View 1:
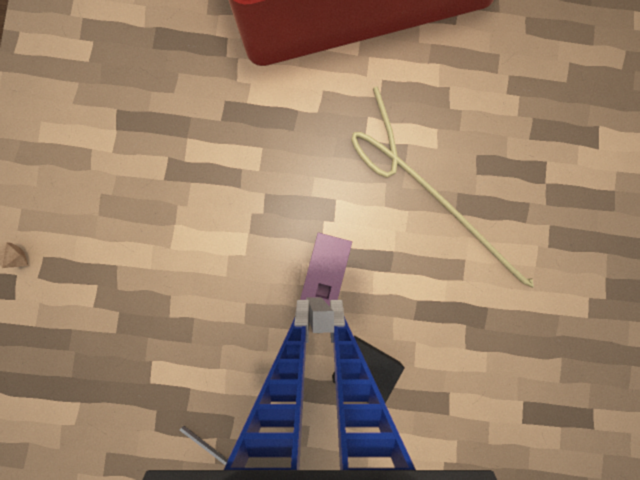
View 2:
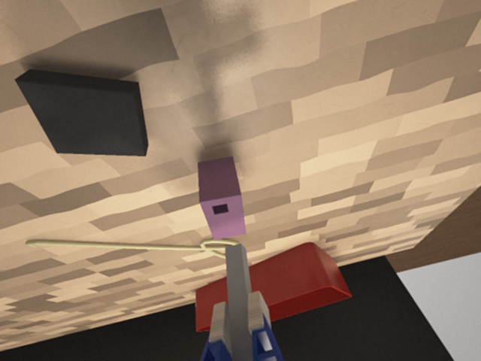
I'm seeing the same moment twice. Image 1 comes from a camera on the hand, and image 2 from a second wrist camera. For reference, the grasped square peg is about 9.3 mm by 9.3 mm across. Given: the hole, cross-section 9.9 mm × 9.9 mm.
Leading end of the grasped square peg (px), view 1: [313, 304]
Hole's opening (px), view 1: [323, 291]
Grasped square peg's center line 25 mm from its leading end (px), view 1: [317, 311]
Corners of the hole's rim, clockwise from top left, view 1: [318, 283], [331, 286], [328, 299], [315, 296]
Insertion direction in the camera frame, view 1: [-0.03, 0.04, 1.00]
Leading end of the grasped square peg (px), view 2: [235, 247]
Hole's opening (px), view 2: [220, 209]
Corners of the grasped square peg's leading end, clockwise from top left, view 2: [224, 247], [240, 243], [246, 248], [230, 252]
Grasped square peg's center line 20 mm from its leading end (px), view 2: [239, 287]
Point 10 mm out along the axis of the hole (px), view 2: [222, 222]
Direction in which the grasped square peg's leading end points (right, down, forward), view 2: [-0.11, -0.78, 0.62]
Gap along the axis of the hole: 31.3 mm
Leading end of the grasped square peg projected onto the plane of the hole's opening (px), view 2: [228, 203]
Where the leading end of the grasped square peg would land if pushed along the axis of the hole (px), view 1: [313, 296]

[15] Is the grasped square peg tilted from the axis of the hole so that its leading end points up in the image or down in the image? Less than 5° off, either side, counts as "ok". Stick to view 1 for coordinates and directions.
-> ok

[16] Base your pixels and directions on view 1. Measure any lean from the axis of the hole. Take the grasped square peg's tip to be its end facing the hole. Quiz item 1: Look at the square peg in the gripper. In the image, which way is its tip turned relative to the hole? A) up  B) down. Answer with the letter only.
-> B

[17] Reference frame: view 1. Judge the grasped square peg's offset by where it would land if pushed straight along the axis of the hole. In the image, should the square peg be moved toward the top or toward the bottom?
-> Top

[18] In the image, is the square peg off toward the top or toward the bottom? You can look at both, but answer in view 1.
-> Bottom

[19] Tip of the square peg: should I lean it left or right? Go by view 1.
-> Right.

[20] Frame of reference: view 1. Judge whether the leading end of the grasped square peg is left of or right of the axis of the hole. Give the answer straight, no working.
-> Left

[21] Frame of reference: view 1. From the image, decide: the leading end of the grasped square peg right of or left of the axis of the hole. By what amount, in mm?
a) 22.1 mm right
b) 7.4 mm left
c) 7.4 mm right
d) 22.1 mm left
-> b
